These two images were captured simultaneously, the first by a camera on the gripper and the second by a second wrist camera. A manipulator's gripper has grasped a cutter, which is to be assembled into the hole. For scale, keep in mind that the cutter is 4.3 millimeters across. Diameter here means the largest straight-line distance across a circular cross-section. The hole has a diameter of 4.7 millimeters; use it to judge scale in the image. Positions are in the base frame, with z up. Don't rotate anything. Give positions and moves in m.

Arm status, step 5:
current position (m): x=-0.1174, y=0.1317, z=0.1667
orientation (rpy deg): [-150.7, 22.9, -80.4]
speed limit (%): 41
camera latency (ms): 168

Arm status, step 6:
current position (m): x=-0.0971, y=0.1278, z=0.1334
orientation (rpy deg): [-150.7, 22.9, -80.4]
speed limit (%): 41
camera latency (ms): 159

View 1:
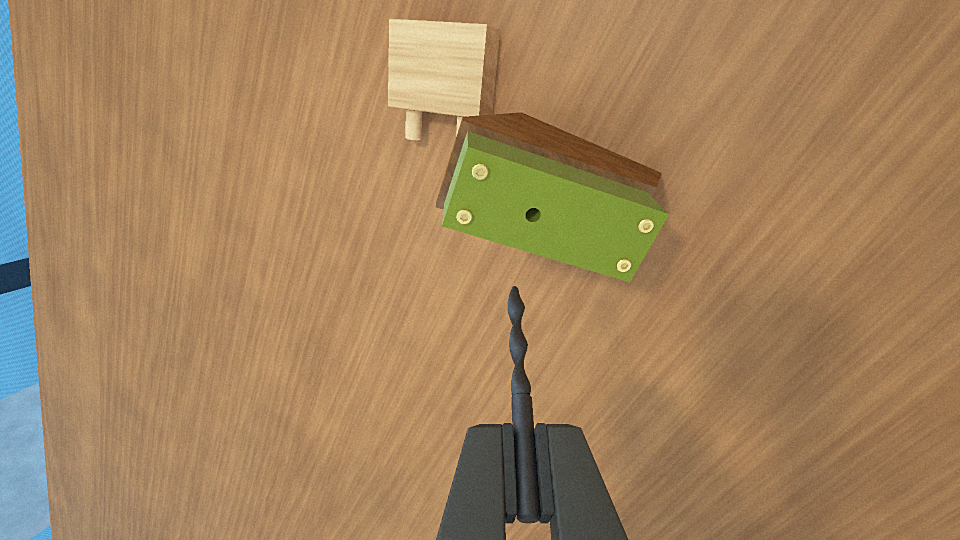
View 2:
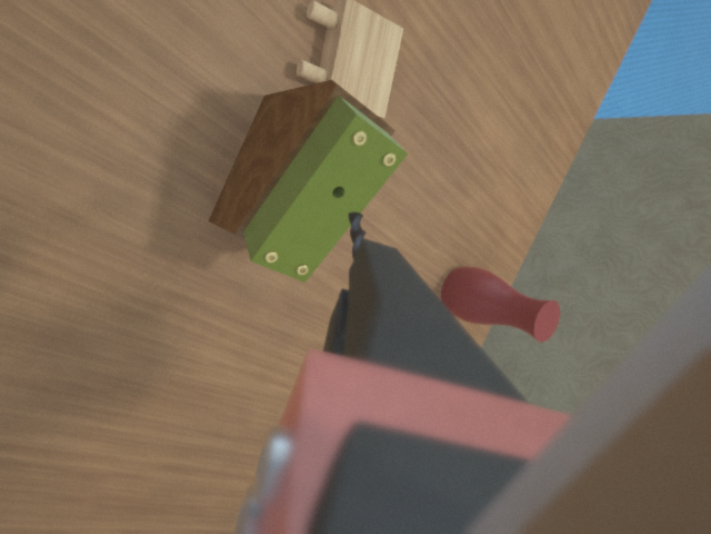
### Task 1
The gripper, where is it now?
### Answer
x=-0.0971, y=0.1278, z=0.1334
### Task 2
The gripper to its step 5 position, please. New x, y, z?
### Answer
x=-0.1174, y=0.1317, z=0.1667
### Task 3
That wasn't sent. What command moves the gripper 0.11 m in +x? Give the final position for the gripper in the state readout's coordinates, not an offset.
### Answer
x=0.0129, y=0.1278, z=0.1334
